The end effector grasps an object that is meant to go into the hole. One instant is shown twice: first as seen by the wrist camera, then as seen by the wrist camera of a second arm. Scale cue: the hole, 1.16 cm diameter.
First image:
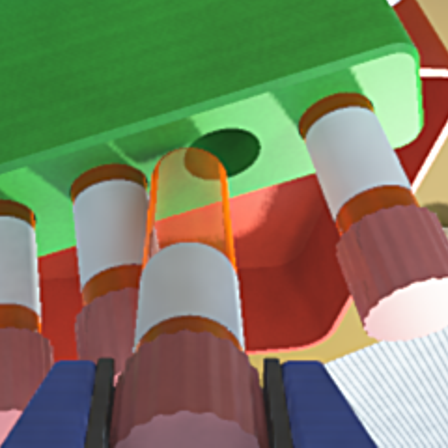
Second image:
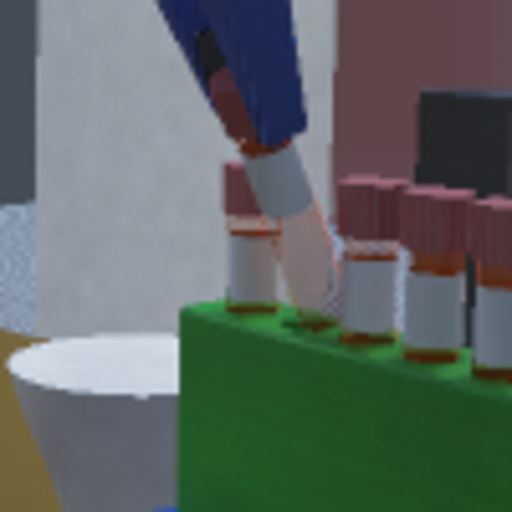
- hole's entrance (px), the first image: (222, 154)
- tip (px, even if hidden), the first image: (188, 180)
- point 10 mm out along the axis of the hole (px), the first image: (238, 210)
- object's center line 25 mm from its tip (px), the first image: (188, 275)
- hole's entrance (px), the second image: (307, 324)
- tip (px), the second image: (327, 317)
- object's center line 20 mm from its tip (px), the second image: (298, 233)
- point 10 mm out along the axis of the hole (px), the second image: (309, 275)
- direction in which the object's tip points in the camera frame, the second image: [0.28, 0.80, 0.52]
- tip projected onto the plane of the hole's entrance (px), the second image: (326, 329)
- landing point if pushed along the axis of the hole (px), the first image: (185, 166)

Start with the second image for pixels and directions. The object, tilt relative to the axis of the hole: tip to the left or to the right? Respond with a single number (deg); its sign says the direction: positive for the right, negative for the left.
18

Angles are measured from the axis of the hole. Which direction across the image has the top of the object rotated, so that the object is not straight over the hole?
Left

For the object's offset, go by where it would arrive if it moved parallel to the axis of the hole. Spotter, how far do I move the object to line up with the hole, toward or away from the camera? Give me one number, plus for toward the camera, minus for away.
-4.1 mm

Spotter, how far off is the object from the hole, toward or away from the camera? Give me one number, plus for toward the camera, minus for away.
+4.1 mm

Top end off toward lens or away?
toward

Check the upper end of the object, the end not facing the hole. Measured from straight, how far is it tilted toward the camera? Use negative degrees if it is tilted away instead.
22°

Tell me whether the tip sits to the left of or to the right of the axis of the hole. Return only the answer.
right

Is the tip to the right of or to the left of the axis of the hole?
right

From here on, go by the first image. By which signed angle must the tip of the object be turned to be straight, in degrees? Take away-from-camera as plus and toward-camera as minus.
-28°

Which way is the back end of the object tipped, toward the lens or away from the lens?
Toward the lens
